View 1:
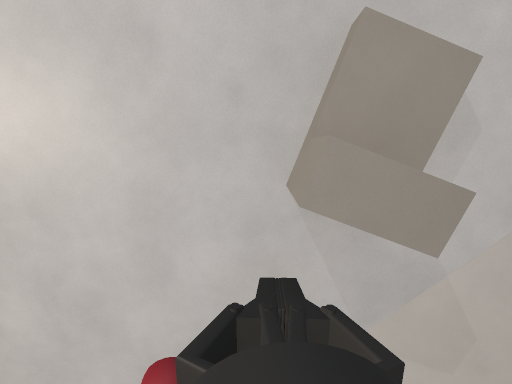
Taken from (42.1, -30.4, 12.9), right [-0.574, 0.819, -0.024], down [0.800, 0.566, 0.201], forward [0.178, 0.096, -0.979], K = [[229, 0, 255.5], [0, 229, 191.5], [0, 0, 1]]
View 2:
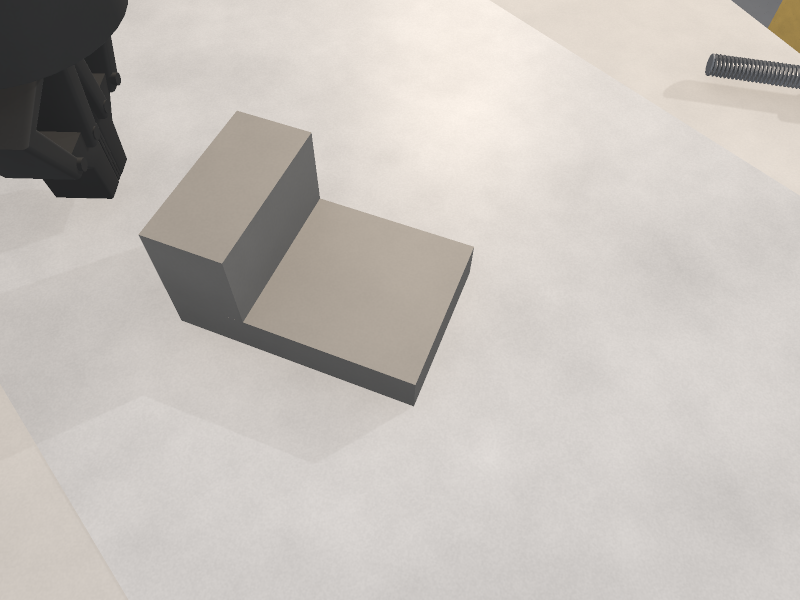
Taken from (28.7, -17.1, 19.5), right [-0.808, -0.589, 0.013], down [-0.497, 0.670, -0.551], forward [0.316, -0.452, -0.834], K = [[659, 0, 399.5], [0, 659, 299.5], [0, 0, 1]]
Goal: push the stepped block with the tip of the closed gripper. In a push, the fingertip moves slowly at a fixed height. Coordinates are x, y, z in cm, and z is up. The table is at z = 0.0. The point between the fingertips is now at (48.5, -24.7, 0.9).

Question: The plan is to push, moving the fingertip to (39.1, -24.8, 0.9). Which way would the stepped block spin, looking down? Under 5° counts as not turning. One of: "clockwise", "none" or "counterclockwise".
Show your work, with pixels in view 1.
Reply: The push goes from (277, 294) to (384, 161).
In view 1, it goes mostly up.
The center of mass is at (370, 150). Projected to the push's height, it's at (363, 150).
The push's line passes right of the center of mass.
Pushing up, right of the center of mass, turns it counterclockwise.
Answer: counterclockwise

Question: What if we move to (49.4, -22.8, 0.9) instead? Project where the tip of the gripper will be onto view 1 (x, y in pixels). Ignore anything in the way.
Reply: (294, 321)

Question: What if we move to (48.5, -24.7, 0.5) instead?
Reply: (277, 290)

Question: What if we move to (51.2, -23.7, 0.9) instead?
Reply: (264, 334)

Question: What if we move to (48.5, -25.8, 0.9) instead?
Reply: (262, 284)

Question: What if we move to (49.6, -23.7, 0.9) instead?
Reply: (280, 317)
